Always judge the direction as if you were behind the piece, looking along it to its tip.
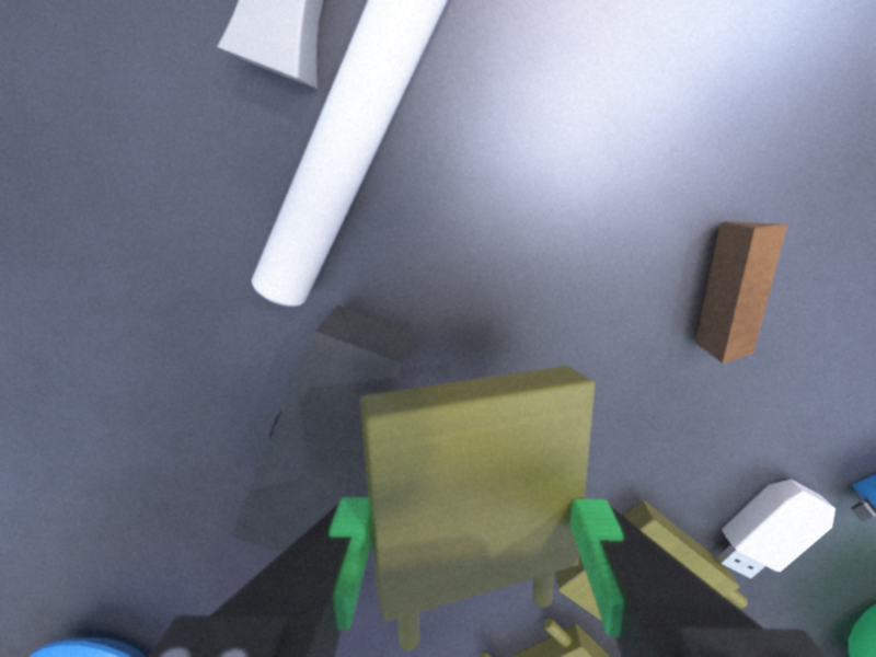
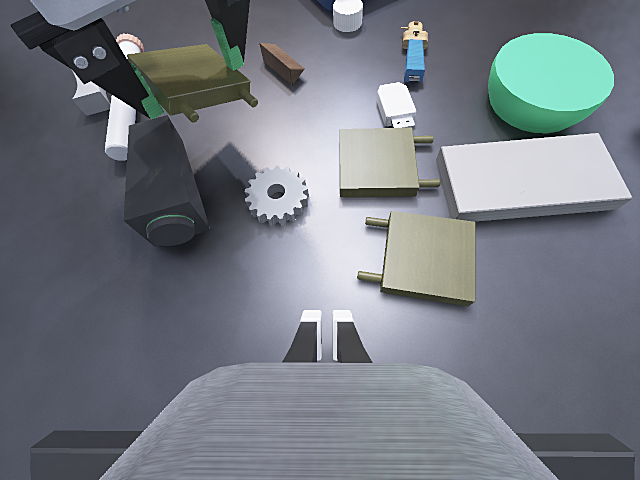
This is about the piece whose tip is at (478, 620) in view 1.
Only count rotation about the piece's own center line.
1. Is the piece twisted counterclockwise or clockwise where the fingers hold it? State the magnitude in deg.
counterclockwise, 20°
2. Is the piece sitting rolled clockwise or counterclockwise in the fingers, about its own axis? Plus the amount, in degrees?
counterclockwise, 20°
